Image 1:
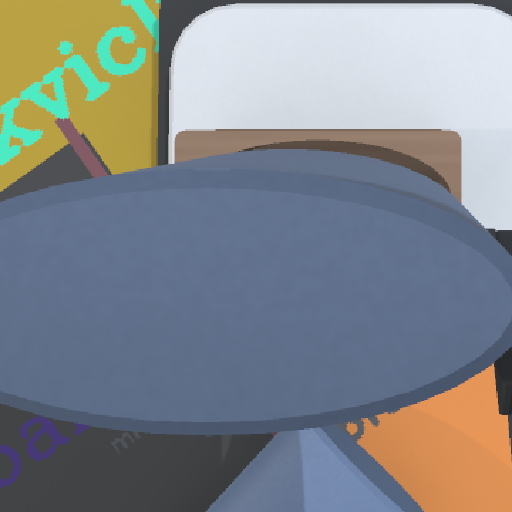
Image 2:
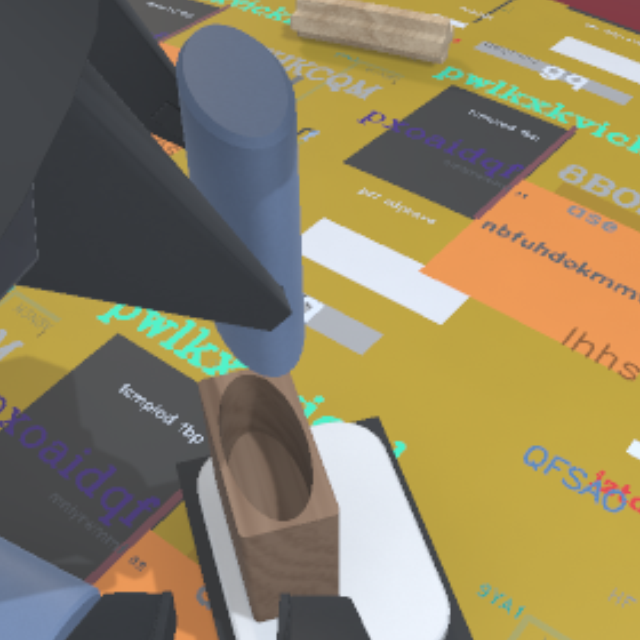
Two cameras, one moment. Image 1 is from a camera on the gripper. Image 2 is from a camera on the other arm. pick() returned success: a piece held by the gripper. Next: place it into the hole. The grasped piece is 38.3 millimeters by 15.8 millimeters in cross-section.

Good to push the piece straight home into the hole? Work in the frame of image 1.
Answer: Yes. It's lined up and straight, so guide it straight in.
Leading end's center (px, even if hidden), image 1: (287, 222)
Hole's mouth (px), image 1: (317, 199)
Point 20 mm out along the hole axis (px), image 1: (306, 211)
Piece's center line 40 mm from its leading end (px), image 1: (223, 287)
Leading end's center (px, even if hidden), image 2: (253, 303)
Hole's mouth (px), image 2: (264, 443)
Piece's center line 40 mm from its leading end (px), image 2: (235, 107)
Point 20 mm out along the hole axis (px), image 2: (257, 378)
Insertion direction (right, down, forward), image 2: [0.00, 0.63, 0.78]
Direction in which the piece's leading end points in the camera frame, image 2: [0.00, 0.62, 0.78]
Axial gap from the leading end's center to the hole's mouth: 39 mm
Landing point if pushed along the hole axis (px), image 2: (266, 441)
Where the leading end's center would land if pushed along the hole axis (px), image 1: (315, 195)
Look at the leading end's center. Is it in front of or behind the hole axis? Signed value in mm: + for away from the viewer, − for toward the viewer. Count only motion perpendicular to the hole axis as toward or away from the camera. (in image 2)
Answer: 0
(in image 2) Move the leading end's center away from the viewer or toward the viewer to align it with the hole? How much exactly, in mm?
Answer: 0 mm
